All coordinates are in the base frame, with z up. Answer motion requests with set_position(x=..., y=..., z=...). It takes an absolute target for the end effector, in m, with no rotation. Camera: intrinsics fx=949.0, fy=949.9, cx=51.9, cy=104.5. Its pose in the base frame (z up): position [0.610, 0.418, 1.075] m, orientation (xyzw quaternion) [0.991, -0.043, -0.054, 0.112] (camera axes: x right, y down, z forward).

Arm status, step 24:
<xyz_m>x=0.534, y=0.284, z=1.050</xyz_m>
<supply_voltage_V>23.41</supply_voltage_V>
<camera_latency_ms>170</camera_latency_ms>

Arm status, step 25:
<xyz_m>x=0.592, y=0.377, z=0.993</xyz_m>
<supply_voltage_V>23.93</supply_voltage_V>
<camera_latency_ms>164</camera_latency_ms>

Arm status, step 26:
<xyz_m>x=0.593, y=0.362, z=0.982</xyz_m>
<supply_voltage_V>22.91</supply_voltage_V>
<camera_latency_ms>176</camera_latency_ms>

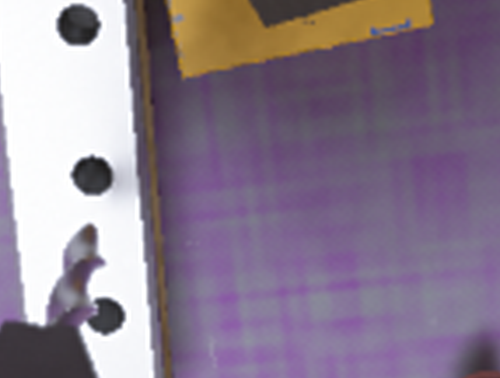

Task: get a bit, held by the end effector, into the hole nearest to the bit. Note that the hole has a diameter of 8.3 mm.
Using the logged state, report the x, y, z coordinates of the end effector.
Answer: x=0.593, y=0.362, z=0.982
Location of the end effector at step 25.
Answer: x=0.592, y=0.377, z=0.993
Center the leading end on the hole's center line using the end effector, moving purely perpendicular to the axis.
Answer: set_position(x=0.593, y=0.368, z=0.982)
